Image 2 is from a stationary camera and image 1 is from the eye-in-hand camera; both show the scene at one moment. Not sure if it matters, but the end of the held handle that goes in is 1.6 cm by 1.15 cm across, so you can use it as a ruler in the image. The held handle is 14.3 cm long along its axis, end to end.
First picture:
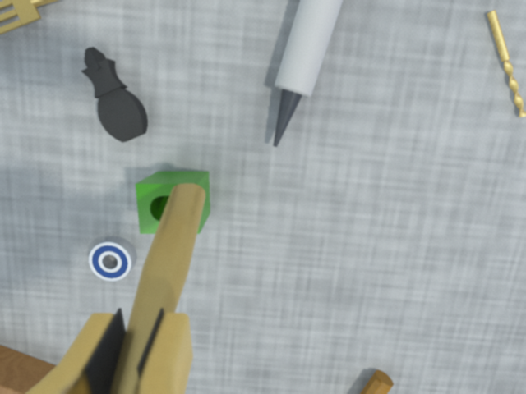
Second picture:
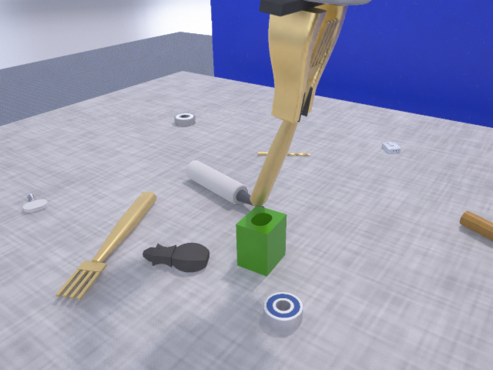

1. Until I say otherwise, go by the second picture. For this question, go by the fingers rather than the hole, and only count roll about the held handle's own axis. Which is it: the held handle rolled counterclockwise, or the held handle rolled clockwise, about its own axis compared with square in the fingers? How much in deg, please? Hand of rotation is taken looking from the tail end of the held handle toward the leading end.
0°
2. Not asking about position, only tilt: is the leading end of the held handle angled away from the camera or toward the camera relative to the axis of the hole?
away
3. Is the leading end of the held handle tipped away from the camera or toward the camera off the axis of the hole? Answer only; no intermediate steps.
away
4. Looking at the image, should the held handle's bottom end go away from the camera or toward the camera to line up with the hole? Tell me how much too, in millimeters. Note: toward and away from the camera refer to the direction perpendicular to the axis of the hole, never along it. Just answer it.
16.2 mm toward
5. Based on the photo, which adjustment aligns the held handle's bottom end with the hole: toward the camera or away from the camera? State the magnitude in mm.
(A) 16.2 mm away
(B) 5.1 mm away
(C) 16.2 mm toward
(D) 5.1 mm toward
C
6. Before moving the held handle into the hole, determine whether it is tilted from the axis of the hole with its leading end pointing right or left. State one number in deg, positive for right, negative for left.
-18
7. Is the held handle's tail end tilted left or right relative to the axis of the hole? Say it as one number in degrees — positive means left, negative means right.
-18
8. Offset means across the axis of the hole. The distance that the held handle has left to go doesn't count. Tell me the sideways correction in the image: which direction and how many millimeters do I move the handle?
Right, 3.5 mm
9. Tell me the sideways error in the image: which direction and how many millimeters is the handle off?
Left, 3.5 mm
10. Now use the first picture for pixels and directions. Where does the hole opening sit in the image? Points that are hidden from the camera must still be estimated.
[167, 209]
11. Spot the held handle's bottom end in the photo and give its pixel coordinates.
[189, 189]
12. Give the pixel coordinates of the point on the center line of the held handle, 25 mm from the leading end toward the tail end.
[180, 221]
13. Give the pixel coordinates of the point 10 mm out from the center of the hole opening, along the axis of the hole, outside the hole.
[162, 215]
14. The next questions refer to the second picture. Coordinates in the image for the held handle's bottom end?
[257, 203]
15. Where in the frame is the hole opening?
[261, 219]
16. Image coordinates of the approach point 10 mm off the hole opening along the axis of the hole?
[261, 207]
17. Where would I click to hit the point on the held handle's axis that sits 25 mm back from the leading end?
[267, 178]
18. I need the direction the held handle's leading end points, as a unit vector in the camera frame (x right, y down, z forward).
[-0.29, 0.75, 0.59]
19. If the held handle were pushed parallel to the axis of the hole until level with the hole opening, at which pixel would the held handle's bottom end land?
[257, 207]
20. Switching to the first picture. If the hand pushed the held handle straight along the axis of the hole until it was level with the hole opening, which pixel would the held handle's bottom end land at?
[191, 187]
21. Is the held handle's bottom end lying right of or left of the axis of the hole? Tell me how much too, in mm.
12.4 mm right
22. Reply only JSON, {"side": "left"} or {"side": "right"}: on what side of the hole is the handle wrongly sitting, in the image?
{"side": "right"}
